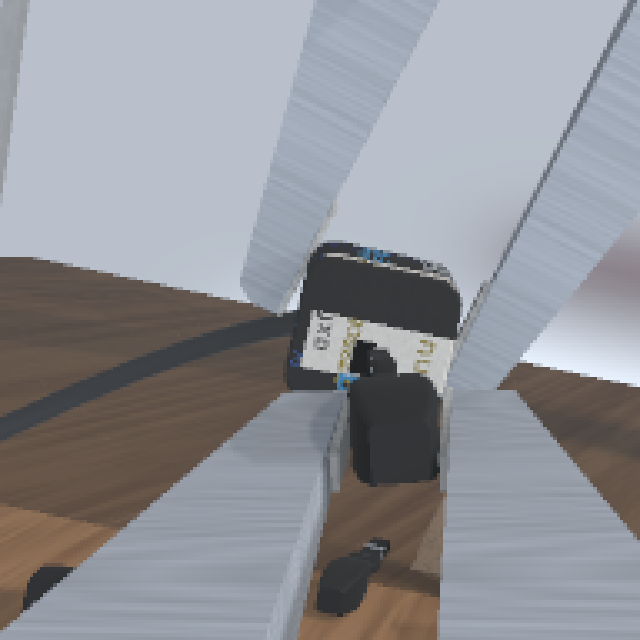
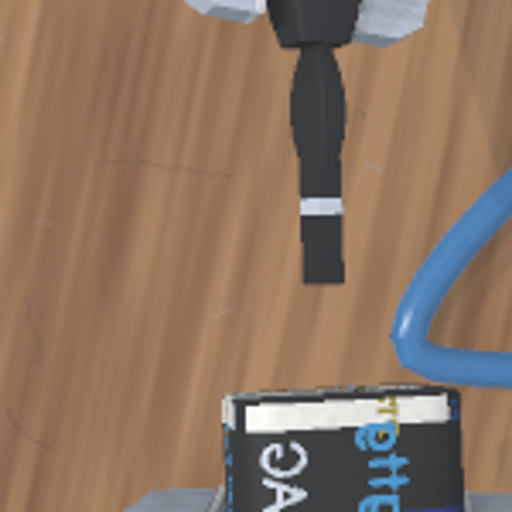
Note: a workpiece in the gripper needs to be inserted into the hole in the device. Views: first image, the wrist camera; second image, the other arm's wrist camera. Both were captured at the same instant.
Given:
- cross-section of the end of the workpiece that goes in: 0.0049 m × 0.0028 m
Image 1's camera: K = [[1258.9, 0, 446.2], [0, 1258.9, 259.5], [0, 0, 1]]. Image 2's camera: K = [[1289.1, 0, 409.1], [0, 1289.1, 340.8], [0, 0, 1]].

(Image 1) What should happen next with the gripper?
Swing the workpiece's rear end 4° toward the bottom of the picture, pivoting on its tip. Turn it 16° clockwise, as seen from its rear end. Shift the workpiece 2 mm left and 2 mm toward the bottom of the picture. Then push it straight in.

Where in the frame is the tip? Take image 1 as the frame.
(379, 366)

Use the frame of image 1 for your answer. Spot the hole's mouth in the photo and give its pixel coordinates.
(362, 358)

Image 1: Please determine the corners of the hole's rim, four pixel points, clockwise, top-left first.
(356, 339), (375, 344), (368, 376), (348, 372)

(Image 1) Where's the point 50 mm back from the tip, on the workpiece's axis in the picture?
(399, 449)

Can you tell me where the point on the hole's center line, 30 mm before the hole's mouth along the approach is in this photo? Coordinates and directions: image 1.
(364, 414)

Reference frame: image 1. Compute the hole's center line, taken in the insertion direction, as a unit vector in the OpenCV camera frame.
[-0.07, -0.16, 0.98]

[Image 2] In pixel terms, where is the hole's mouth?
(340, 389)

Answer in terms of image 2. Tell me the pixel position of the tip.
(323, 284)

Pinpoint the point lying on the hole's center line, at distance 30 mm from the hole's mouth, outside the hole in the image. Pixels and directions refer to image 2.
(328, 123)

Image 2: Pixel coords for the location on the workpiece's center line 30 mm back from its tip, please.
(313, 8)

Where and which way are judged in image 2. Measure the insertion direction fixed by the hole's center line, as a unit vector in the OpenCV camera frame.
[0.04, 1.00, 0.01]

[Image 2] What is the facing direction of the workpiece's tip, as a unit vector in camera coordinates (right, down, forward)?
[0.03, 1.00, 0.09]

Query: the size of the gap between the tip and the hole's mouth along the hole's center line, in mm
12 mm

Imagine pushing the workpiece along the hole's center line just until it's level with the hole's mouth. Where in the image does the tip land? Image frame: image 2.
(328, 391)

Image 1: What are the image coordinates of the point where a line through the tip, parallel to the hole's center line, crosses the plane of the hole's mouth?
(377, 346)

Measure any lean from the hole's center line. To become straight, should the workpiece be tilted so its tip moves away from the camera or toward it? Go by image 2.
It should be tilted so its tip moves toward the camera.

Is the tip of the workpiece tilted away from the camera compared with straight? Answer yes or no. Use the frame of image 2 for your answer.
yes
